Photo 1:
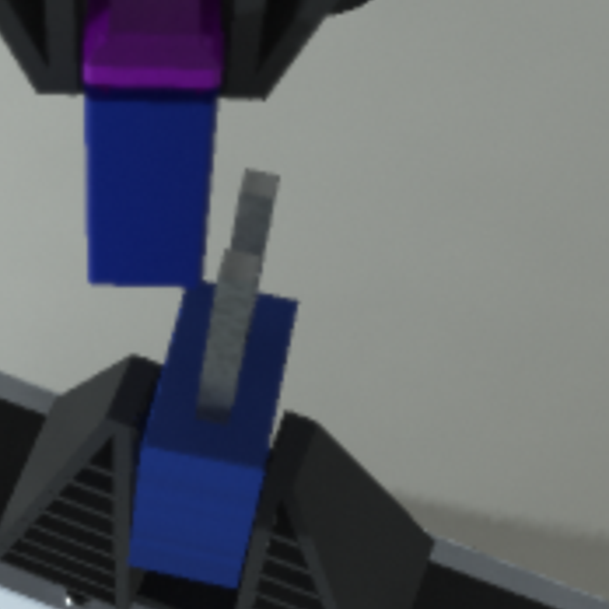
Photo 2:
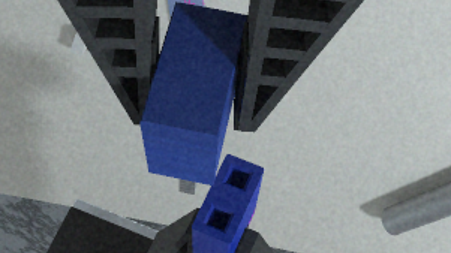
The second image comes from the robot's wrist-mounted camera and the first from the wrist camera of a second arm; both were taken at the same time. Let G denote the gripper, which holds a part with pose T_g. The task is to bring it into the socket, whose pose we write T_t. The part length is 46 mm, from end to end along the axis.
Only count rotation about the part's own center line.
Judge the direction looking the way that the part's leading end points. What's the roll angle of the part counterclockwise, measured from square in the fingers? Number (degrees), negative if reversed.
-10

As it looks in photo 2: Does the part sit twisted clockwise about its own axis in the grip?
yes

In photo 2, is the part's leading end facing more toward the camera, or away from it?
away
